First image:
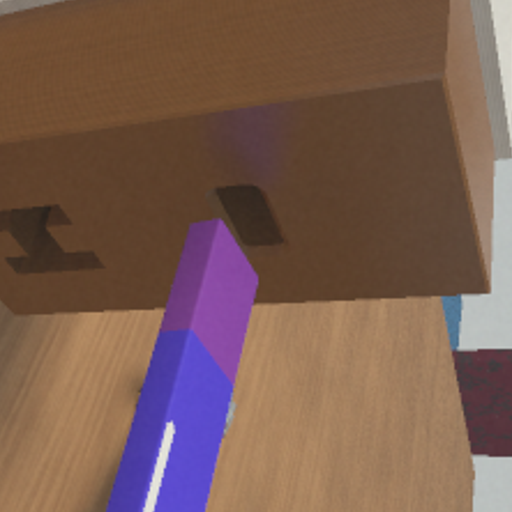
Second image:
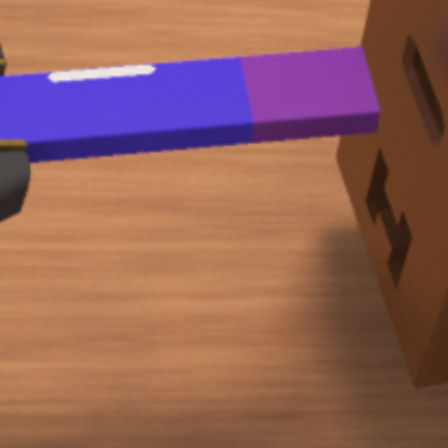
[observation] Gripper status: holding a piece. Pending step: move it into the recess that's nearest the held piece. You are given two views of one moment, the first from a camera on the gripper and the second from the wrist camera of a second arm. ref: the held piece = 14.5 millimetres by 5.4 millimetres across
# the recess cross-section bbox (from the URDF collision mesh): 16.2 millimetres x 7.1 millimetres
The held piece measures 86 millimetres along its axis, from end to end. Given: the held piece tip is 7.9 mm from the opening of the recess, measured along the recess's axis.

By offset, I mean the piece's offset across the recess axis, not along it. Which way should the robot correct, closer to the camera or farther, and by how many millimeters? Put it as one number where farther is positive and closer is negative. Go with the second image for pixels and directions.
-3.1 mm

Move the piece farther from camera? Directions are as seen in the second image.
No

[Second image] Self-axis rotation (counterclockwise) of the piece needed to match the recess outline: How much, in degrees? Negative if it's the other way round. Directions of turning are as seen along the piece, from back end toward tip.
-7

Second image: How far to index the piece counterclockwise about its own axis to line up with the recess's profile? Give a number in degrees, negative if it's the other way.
-7

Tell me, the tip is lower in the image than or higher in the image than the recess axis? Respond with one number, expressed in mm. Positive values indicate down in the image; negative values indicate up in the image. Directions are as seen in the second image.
-1.9

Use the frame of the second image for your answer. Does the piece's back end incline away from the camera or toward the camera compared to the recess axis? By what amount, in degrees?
away, 4°

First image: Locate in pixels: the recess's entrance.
(249, 223)

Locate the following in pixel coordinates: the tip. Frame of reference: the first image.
(225, 252)

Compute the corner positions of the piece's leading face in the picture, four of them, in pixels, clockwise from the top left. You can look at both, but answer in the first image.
(188, 224), (221, 218), (259, 280), (228, 284)

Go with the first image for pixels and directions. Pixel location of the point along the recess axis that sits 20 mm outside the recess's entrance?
(229, 330)

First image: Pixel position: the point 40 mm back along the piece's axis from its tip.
(164, 483)

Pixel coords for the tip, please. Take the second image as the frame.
(369, 89)

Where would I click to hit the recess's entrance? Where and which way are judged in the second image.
(422, 91)

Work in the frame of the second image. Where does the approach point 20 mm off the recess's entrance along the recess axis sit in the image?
(304, 112)

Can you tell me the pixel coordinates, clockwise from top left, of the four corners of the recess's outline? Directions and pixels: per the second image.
(410, 39), (442, 120), (435, 145), (404, 64)

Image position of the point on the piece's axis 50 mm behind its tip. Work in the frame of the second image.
(61, 115)

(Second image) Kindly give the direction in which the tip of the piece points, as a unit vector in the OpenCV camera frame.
[0.99, -0.07, 0.13]

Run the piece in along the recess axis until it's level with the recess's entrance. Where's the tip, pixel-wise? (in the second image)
(415, 81)

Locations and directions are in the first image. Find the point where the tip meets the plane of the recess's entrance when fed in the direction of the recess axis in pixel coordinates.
(232, 211)
